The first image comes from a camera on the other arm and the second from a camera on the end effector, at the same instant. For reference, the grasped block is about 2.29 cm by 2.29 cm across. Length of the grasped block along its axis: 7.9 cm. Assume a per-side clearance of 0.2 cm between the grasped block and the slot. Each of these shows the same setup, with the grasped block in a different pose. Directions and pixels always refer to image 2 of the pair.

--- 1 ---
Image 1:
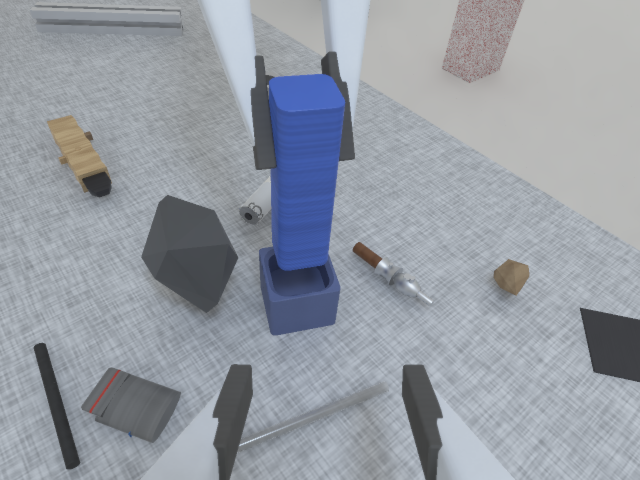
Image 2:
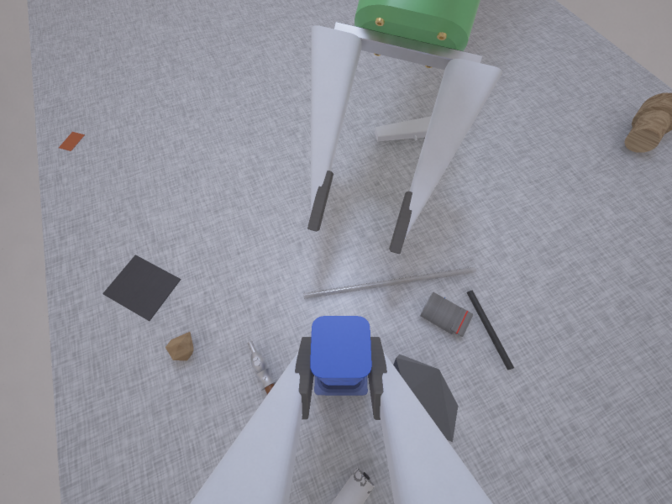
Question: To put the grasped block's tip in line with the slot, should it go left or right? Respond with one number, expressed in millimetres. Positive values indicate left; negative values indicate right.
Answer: 0.0
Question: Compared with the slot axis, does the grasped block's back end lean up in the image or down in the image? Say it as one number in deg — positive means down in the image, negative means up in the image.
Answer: 0

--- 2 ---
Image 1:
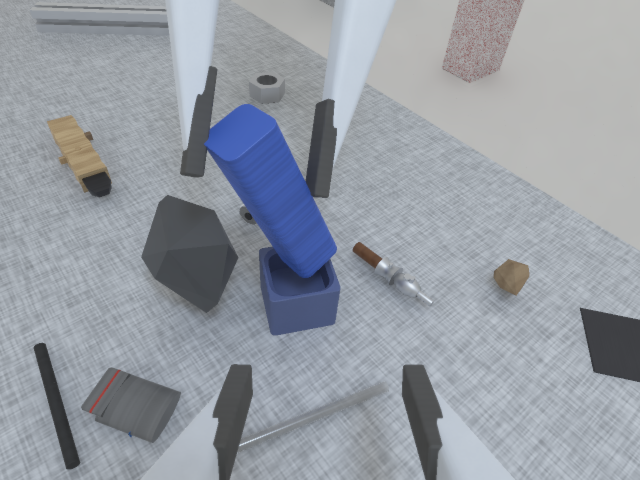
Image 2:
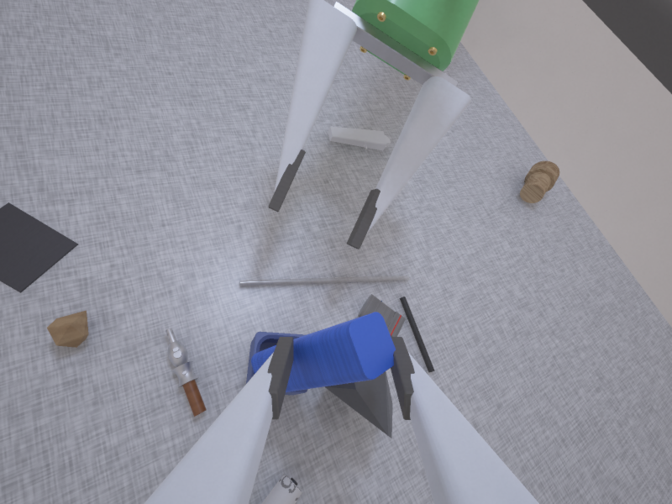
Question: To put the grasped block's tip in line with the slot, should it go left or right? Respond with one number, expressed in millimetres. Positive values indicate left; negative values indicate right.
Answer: -5.8
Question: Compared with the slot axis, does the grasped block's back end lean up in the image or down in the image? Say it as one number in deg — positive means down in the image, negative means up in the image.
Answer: -2

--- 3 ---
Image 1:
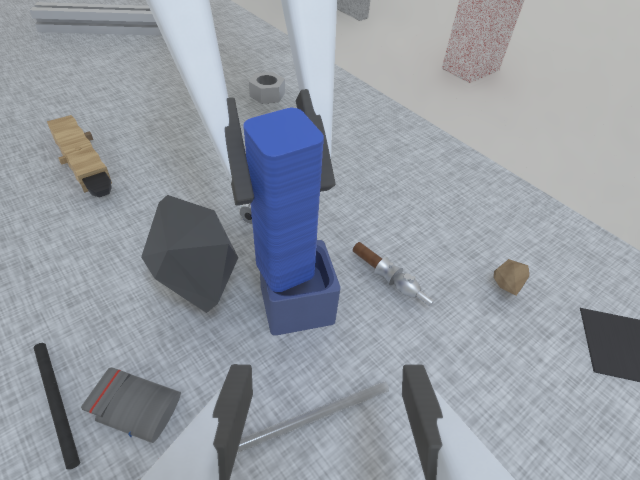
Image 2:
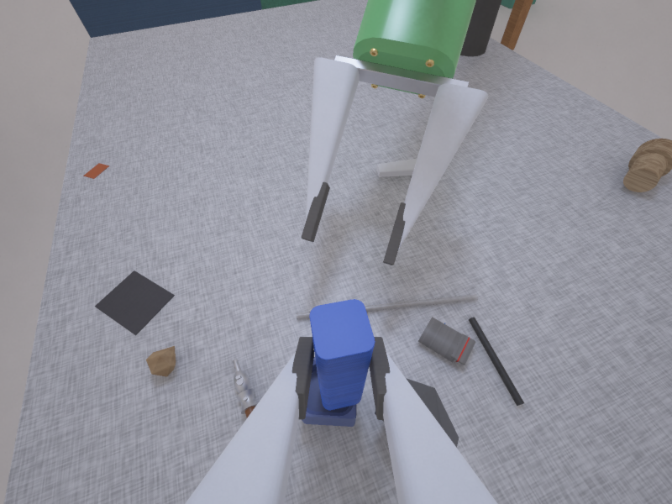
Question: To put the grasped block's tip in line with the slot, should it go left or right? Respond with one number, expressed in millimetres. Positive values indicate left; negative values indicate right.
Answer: 6.5
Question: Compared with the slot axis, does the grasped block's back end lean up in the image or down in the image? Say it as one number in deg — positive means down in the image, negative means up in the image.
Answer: -3

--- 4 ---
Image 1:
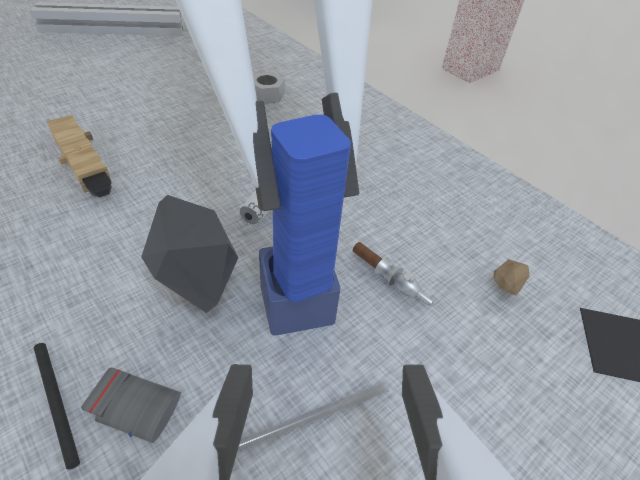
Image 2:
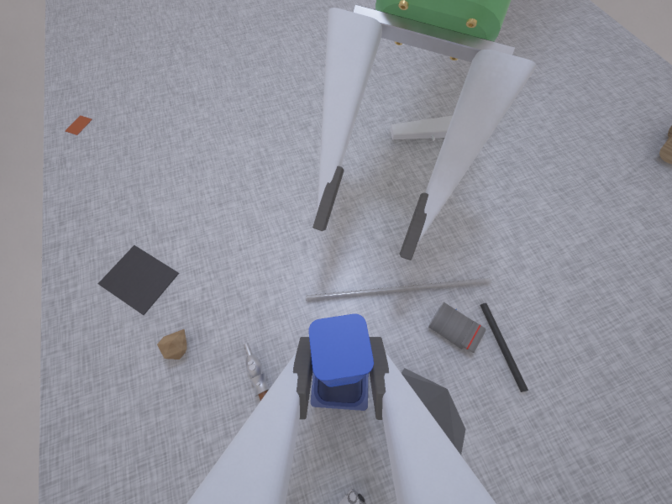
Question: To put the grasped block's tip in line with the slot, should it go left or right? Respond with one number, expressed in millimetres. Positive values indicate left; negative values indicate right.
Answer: 0.1
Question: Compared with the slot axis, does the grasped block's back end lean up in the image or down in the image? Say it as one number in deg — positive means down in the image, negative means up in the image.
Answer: 0

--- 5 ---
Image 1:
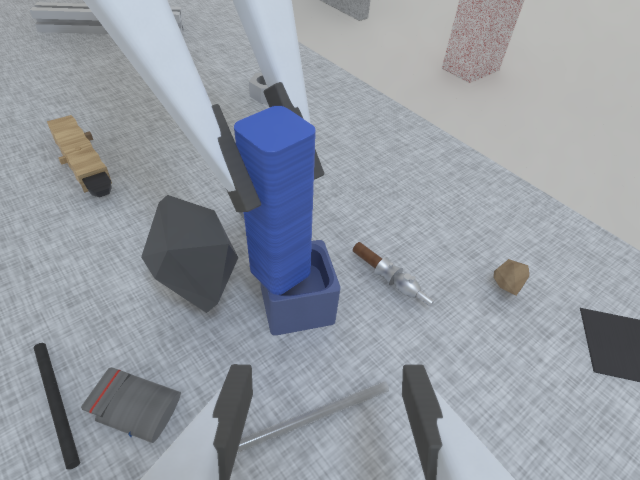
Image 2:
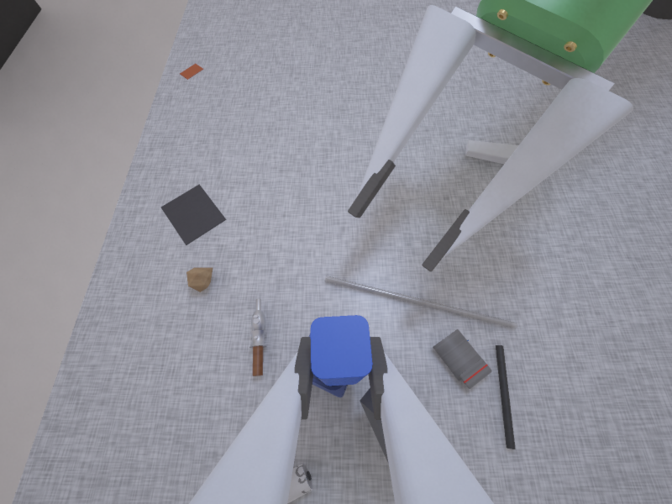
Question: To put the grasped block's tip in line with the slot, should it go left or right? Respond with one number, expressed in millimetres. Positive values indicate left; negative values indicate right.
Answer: 8.2
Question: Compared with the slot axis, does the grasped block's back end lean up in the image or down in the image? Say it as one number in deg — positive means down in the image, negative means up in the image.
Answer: 0
